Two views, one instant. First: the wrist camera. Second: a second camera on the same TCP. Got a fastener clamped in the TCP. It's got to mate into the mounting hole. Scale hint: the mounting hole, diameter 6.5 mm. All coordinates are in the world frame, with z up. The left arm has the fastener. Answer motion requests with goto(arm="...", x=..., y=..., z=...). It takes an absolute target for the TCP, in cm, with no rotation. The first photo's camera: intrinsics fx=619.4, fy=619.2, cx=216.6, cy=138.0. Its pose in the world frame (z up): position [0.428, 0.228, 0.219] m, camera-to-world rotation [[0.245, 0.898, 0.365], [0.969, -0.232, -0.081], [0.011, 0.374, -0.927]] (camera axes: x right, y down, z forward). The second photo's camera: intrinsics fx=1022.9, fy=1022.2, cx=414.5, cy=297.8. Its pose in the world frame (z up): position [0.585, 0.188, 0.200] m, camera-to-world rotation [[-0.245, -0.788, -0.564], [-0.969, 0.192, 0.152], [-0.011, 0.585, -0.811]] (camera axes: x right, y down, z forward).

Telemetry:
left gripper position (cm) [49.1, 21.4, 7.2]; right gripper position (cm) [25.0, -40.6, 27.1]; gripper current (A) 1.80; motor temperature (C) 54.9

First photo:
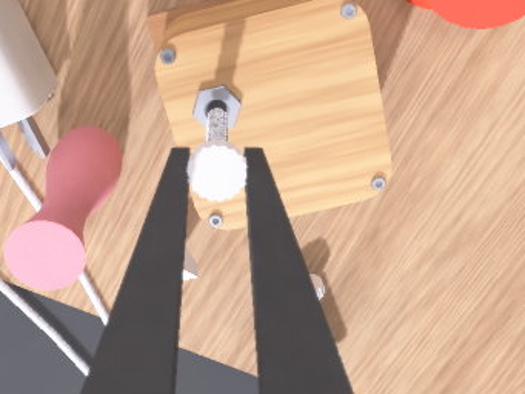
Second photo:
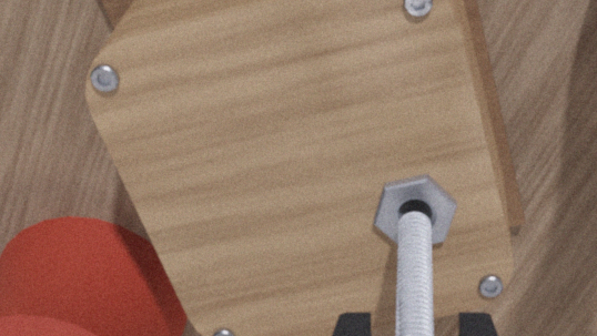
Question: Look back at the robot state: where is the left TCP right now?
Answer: [49.1, 21.4, 7.2]
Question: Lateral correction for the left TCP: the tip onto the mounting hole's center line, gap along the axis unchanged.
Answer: goto(arm="left", x=49.0, y=21.4, z=7.2)
